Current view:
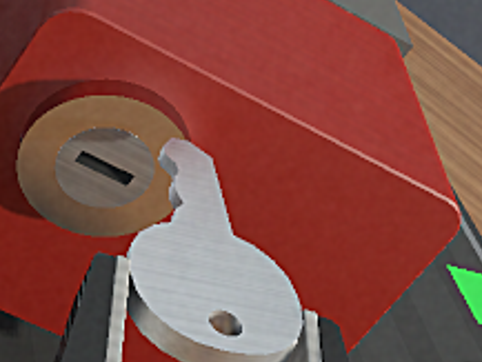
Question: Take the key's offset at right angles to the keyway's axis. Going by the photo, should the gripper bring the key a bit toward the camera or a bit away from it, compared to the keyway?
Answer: A bit away from the camera, 7 mm.

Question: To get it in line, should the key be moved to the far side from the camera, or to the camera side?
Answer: To the far side from the camera, 7 mm.

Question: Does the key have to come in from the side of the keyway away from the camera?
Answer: No

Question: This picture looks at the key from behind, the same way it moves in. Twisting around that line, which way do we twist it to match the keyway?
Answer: Clockwise.

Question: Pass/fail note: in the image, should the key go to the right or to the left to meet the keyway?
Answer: To the left

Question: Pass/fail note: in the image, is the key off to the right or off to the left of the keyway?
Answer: Off to the right

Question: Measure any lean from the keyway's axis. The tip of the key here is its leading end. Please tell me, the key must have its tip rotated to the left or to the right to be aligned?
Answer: To the right.

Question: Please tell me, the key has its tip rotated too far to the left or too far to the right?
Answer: Too far to the left.

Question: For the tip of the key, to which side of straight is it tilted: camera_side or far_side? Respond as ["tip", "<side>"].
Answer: ["tip", "far_side"]

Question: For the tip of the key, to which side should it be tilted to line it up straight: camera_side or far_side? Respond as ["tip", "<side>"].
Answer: ["tip", "camera_side"]

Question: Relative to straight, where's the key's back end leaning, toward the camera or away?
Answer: It's leaning toward the camera.
